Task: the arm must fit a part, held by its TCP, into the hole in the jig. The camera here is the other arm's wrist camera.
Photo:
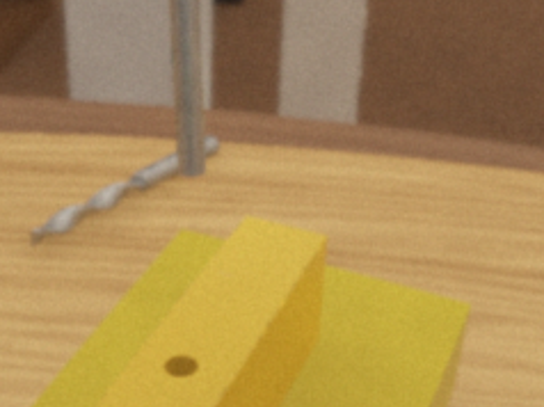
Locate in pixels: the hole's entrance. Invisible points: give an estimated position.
[181, 366]
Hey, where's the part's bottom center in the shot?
[192, 172]
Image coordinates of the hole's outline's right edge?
[198, 366]
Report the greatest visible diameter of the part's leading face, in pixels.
29
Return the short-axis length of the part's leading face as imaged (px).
10
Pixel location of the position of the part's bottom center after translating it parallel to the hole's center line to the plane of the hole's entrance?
[192, 350]
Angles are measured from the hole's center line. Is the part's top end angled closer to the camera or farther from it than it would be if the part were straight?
It's angled farther from the camera.
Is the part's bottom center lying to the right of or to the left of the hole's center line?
right
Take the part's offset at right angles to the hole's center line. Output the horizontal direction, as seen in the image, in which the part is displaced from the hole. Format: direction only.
right
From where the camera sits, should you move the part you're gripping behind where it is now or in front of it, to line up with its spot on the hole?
In front
